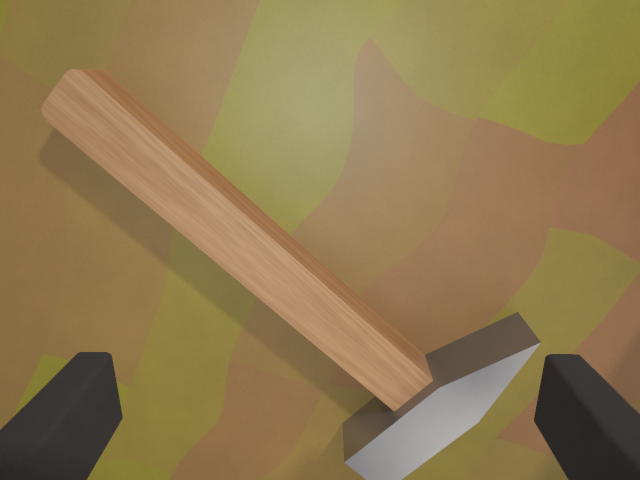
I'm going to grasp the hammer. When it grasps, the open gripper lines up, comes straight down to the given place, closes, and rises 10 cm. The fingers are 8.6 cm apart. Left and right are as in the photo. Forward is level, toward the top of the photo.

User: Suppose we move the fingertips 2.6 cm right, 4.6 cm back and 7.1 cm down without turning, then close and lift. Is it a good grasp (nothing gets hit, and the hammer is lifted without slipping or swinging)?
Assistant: Yes.

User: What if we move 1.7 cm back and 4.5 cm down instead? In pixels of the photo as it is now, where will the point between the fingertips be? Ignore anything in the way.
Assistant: [326, 343]

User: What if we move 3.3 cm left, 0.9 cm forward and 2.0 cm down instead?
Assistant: [189, 304]

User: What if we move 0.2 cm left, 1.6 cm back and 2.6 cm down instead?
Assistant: [319, 376]

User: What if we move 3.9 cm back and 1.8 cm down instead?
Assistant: [326, 467]

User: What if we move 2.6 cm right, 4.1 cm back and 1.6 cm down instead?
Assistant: [424, 479]

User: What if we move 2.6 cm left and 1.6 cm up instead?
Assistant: [176, 445]

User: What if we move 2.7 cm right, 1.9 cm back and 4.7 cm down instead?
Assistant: [415, 343]
